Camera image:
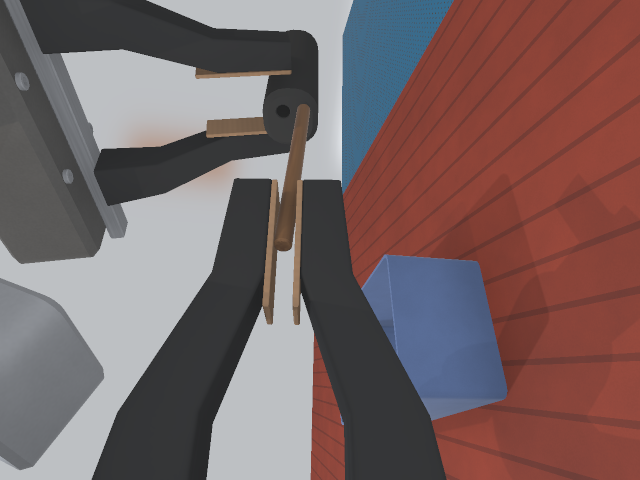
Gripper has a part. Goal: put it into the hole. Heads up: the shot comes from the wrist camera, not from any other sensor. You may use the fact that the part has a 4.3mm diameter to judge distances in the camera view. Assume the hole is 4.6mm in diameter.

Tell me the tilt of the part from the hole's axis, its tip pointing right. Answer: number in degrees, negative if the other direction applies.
+3

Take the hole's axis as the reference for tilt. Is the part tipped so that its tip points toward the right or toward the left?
Its tip points toward the right.

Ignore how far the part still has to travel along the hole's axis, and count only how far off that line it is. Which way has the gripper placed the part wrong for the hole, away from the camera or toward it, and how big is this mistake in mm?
Toward the camera, 2 mm.

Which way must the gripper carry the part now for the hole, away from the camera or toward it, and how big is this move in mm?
Away from the camera, 2 mm.

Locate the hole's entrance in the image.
(283, 111)

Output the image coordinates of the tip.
(303, 109)

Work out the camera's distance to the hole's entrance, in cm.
14.9 cm

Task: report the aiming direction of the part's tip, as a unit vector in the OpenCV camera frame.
[0.05, -0.70, 0.72]

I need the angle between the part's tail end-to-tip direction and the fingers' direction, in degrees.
15°

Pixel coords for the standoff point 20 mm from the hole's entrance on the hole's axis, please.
(279, 143)

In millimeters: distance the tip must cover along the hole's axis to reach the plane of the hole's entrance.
1 mm

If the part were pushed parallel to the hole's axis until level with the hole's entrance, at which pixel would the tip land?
(303, 107)

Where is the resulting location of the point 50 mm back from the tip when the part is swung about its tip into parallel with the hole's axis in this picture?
(298, 205)
